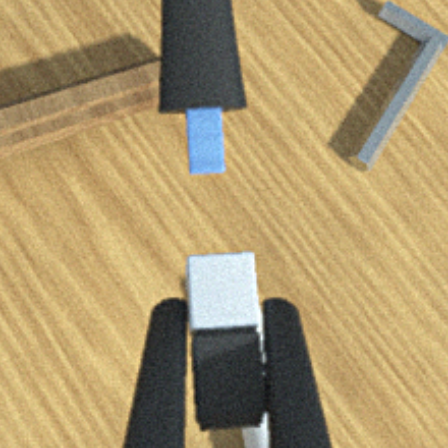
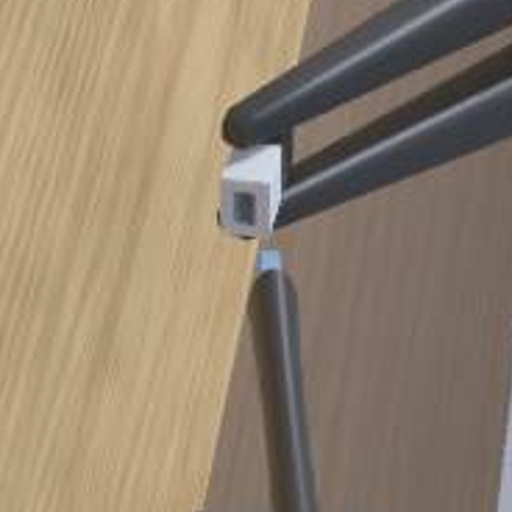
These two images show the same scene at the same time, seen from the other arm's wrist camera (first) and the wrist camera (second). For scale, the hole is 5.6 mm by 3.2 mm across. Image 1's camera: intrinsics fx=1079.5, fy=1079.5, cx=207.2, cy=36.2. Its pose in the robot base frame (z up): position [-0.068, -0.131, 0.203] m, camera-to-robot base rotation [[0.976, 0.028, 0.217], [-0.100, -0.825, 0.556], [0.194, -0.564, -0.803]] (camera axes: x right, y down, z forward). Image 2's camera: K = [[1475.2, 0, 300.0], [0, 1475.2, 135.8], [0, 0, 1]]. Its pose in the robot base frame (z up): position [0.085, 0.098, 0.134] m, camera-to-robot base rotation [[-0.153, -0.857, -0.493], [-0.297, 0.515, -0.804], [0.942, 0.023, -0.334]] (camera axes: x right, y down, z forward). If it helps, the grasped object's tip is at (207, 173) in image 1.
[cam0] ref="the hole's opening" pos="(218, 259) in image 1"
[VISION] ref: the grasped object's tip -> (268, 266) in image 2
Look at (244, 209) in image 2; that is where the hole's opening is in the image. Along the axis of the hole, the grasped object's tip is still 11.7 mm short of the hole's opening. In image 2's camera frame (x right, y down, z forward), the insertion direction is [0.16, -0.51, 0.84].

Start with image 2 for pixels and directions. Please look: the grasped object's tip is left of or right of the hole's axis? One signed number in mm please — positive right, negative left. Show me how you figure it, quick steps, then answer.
Tip at (268, 266), hole at (244, 209)
Gap along the axis ≈ 11.7 mm
Pushed straight in, it lands at (282, 219)
Its miss has a component of 39.8 px right
Scale that way ≈ 6.79 px/mm
Offset = 39.8 / 6.79 = 5.9 mm
Answer: 5.9
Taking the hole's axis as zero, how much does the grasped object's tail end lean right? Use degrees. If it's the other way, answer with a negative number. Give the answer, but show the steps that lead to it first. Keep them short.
Tip at (268, 266)
30 mm back along its center line: (284, 412)
If it were straight, that would be at (225, 409)
The difference has a component of 56.8 px right
At about 8.11 px/mm, that's 56.8 / 8.11 = 7.0 mm
Its tail end leans asin(7.0 / 30) = 13° that way, so its tip points left
Answer: 13
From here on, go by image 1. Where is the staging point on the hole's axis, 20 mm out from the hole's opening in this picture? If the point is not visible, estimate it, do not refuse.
(209, 134)
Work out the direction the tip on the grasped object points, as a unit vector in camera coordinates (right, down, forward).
[0.06, 0.98, -0.21]
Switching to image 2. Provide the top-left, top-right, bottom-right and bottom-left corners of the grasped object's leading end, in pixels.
(258, 251), (278, 250), (278, 281), (258, 282)
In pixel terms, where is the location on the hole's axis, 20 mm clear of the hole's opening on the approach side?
(216, 291)
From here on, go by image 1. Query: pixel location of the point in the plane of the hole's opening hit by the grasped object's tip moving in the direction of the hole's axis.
(212, 249)
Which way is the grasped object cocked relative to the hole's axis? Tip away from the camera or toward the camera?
away
